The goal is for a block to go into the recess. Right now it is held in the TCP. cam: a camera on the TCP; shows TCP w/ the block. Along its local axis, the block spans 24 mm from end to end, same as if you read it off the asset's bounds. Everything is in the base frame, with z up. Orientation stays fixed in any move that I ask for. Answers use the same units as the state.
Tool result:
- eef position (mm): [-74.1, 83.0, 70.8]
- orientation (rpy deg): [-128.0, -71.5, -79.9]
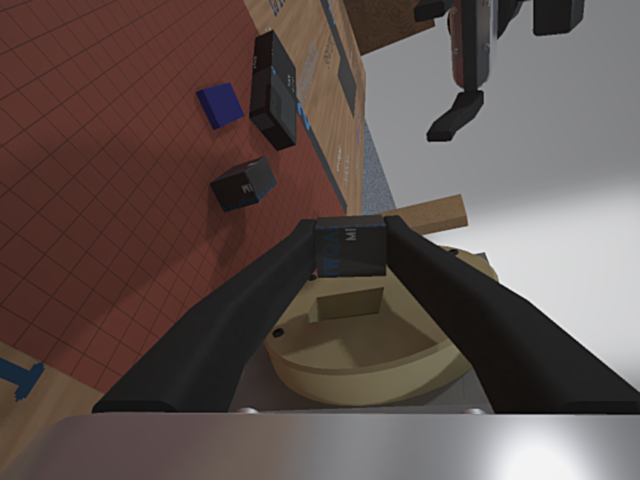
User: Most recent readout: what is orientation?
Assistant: [-128.0, -71.5, -79.9]
